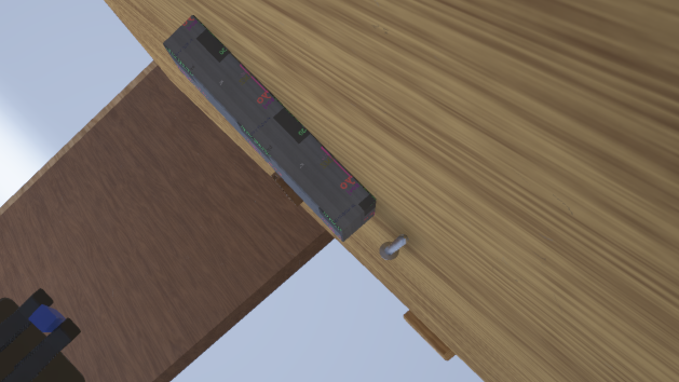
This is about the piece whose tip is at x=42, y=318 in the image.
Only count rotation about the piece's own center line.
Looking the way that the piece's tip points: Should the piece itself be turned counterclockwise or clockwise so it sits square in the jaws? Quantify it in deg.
4.5 degrees counterclockwise
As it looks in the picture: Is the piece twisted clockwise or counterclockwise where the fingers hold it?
Counterclockwise
